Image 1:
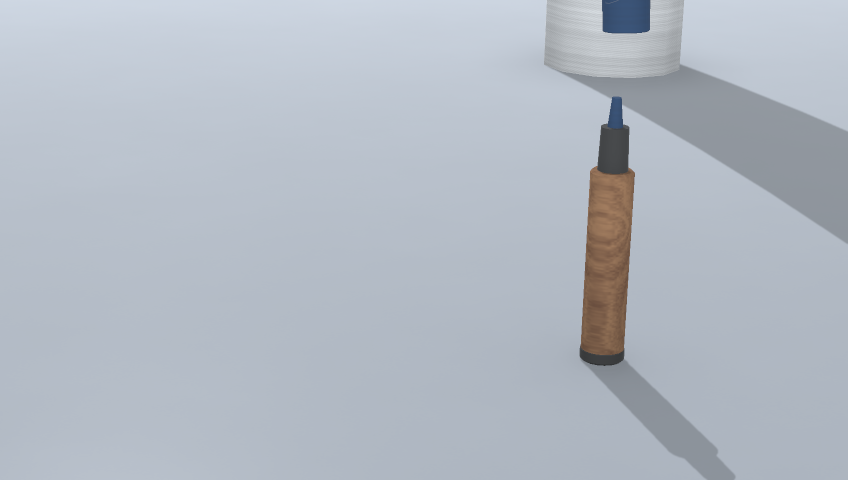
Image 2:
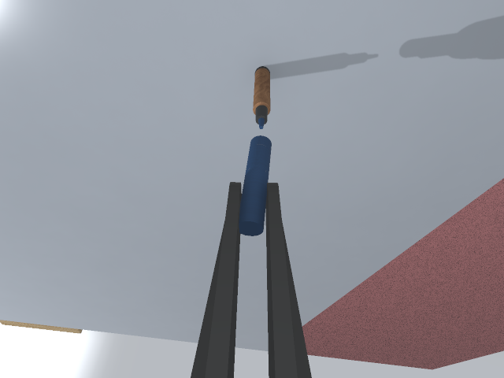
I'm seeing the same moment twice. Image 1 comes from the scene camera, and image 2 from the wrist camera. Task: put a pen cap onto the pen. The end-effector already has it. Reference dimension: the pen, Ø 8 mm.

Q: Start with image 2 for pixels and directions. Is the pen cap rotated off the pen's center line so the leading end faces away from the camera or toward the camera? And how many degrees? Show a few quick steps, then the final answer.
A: Leading end at [261, 143]
50 mm back along its center line: [251, 216]
If it were straight, that would be at [259, 214]
The difference has a component of 3.0 px away from the camera
At about 1.36 px/mm, that's 3.0 / 1.36 = 2.2 mm
Its tail end leans asin(2.2 / 50) = 3° that way, so its leading end points toward the camera
Answer: toward, 3°
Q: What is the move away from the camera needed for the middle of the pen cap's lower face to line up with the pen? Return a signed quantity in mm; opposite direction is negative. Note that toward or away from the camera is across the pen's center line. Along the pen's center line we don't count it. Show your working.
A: Image 2: leading end at [261, 143], pen at [261, 127]
Image 1: leading end at [626, 31], pen at [616, 97]
Let g be the gap along the axis, d the offset away from image 2's camera, and s the offset to the right in image 2
s ≈ 0.1 mm
In image 2 it looks 8.8 mm out along the axis: 0.58 g + 0.82 d = 8.8
In image 1 it looks 16.7 mm out along the axis: 0.98 g - 0.04 d - 0.21 s = 16.7
Solving: g = 17.0 mm, d = -1.3 mm
Answer: 1.3
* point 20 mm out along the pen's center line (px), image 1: [621, 19]
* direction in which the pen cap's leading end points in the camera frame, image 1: [0.02, 0.97, 0.23]
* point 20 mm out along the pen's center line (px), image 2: [260, 148]
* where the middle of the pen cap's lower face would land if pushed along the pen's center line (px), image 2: [261, 125]
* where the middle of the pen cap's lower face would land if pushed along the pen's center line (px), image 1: [622, 97]
